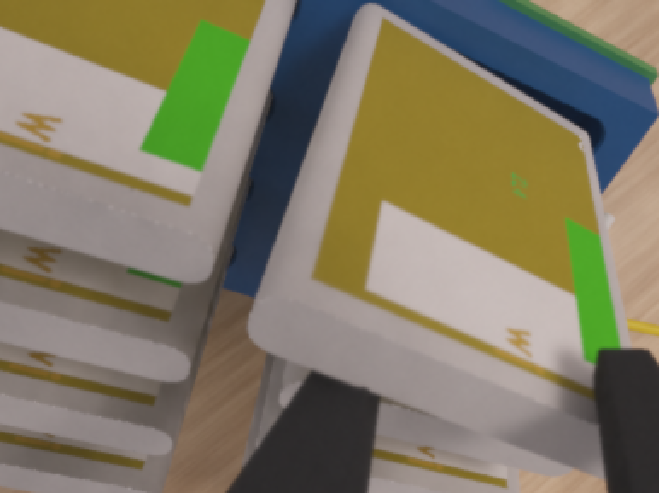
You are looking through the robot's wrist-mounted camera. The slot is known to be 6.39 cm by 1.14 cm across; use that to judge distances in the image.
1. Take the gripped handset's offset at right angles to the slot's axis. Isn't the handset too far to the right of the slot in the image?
No
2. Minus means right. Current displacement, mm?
2.5 mm
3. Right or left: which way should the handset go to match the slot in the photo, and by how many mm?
Right, 2.5 mm
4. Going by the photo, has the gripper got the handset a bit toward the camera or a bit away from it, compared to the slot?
A bit toward the camera, 2.9 mm.
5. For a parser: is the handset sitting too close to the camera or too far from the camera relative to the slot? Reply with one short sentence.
It is too close to the camera.
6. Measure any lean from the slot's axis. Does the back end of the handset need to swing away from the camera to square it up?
Yes
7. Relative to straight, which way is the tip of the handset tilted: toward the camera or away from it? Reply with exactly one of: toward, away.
away
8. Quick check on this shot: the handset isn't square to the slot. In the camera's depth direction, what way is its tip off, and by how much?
Away from the camera, 5.4°
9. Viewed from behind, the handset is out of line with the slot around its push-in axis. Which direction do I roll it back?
Counterclockwise
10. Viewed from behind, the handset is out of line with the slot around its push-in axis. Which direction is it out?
Clockwise
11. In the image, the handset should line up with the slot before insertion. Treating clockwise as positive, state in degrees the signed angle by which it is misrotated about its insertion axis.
+4.5°
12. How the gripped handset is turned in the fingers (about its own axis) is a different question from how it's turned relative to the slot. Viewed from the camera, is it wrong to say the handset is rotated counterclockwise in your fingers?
Yes
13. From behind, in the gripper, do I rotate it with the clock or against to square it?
against
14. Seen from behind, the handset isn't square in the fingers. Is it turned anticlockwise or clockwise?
clockwise
